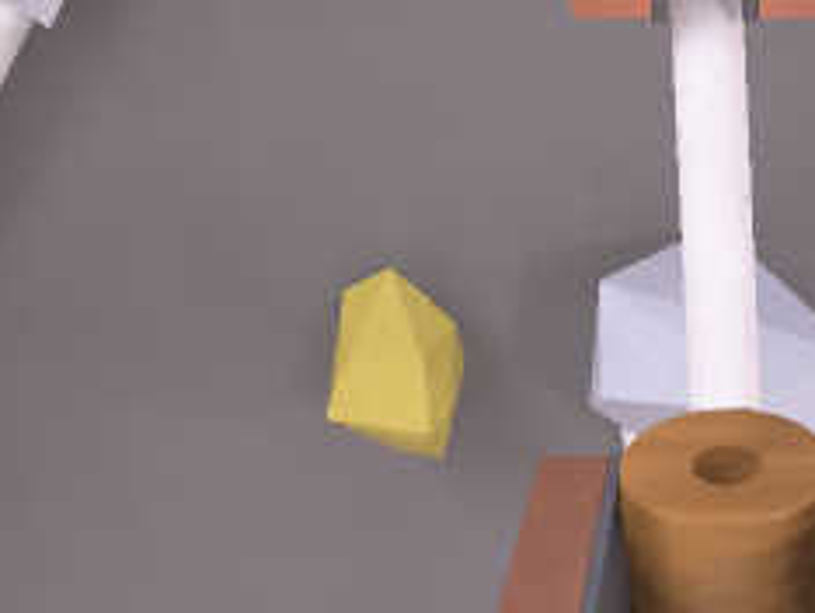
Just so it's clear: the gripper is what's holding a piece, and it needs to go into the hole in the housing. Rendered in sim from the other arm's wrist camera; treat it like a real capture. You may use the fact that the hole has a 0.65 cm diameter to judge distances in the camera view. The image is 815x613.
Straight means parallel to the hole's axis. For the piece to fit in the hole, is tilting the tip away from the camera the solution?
Yes

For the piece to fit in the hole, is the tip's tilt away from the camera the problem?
No
